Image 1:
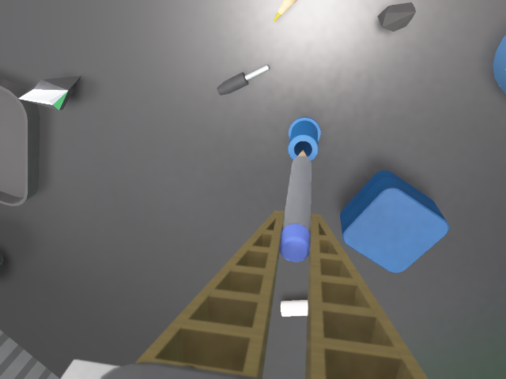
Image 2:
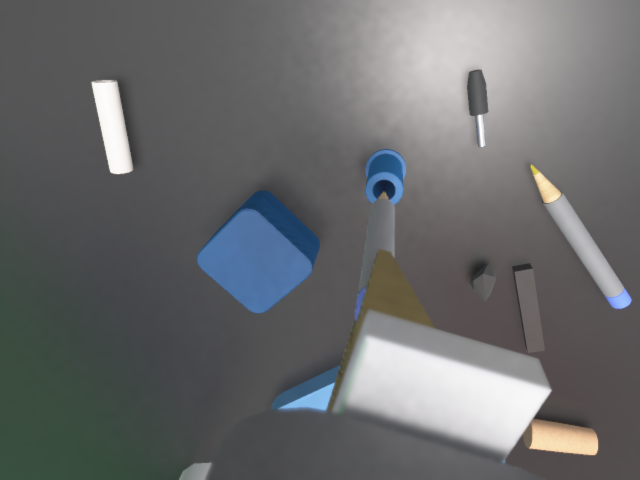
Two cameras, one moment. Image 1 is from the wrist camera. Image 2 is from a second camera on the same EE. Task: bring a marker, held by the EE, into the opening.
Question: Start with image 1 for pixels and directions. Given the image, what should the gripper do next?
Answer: It's lined up and straight, so slide it straight in.
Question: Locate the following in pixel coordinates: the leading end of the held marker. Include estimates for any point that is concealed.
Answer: [302, 151]
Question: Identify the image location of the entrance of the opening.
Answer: [303, 149]
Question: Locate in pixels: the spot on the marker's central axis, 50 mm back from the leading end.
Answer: [300, 185]
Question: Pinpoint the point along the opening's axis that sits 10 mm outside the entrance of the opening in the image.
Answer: [302, 155]
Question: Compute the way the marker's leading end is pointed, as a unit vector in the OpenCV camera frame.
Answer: [0.15, -0.44, 0.89]
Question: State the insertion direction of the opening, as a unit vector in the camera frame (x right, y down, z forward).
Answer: [0.16, -0.44, 0.89]
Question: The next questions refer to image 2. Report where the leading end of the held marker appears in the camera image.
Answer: [383, 192]
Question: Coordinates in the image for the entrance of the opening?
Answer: [384, 190]
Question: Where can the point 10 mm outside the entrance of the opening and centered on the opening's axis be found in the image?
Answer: [383, 197]
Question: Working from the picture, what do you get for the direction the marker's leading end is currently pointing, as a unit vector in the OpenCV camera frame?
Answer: [0.15, -0.44, 0.89]
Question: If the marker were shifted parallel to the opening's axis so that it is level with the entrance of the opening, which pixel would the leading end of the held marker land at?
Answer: [384, 190]
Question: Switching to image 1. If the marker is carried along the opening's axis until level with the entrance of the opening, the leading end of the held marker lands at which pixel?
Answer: [303, 149]
